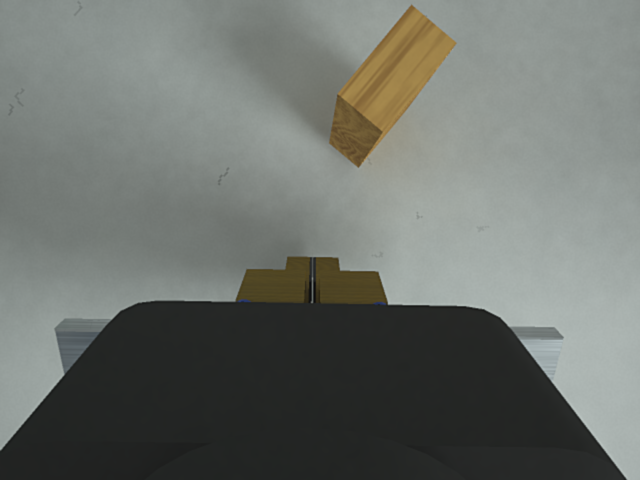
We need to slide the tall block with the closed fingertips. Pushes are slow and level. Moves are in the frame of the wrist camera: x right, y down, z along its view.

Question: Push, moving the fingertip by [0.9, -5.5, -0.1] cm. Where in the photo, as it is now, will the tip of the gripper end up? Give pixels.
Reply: [337, 129]

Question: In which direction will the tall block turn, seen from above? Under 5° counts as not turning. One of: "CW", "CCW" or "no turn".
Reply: CW

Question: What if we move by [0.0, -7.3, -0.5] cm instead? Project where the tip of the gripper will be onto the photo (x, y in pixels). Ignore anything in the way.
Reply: [312, 75]
